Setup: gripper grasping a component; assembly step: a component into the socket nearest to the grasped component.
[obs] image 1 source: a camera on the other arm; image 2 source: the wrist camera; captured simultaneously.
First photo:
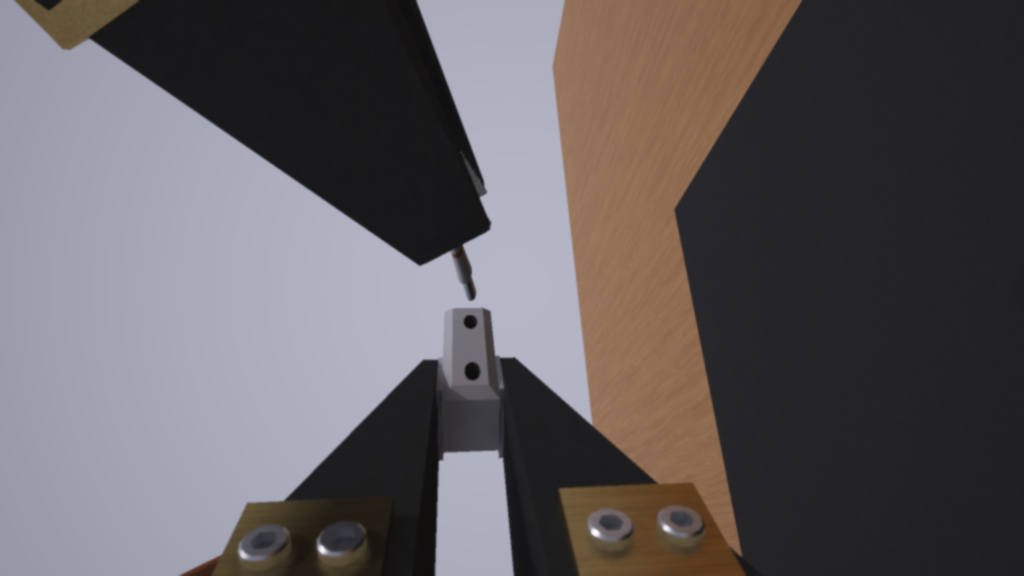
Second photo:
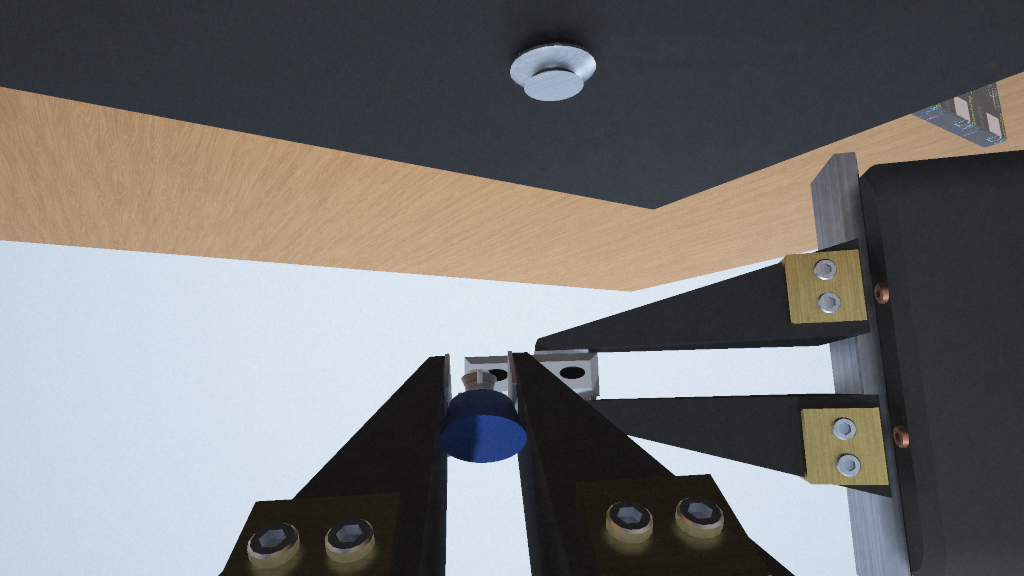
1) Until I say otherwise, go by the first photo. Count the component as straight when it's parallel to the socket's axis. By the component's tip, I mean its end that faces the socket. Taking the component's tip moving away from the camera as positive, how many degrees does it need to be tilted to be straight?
-11°
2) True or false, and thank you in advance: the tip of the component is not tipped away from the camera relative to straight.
False
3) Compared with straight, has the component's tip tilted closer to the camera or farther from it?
Farther from the camera.
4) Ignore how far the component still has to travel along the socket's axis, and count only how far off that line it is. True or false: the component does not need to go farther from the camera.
True
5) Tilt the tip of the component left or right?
Left
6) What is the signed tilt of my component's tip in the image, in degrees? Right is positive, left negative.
14°
